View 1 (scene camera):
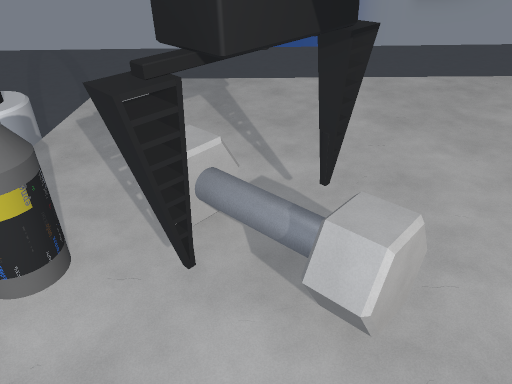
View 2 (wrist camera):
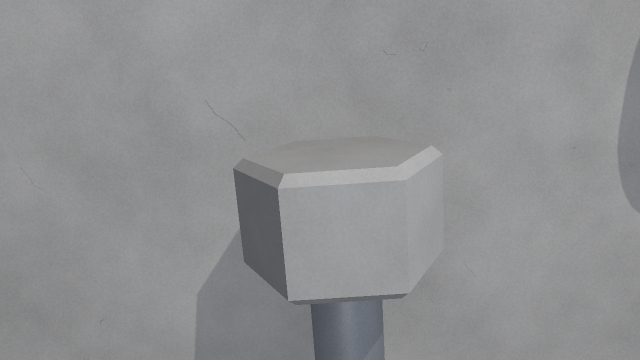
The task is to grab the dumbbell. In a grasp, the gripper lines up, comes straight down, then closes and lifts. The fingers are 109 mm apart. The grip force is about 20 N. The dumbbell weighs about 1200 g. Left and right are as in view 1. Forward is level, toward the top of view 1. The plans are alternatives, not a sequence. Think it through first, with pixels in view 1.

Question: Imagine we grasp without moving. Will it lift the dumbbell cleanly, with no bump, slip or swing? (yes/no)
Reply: Open fingertips: (193, 262) and (322, 185)
Their height above the table: 23 mm
Way in: clear.
The fingers overlap it by 17 mm from their tips.
Width at the pads: 23 mm
Once gripped, the pads press on it head-on.
Weight: about 1200 g
Center of mass: (264, 211), 1 mm horizontally from the middle of where it's gripped
The pads can hold that.
Answer: yes

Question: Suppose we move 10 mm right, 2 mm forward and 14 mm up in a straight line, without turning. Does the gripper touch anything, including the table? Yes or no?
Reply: Path of the gripper's tip: (265, 219) to (282, 198)
Height above the table: 23 mm to 37 mm
Nothing is in the way.
Answer: No

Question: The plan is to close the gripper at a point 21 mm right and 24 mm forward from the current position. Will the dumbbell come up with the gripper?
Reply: Open fingertips: (234, 233) and (346, 167)
Their height above the table: 24 mm
Way in: clear.
The fingers overlap it by 16 mm from their tips.
Width at the pads: 23 mm
Once gripped, the pads press on it head-on.
Weight: about 1200 g
Center of mass: (264, 211), 1 mm horizontally from the middle of where it's gripped
The pads can hold that.
Answer: Yes.
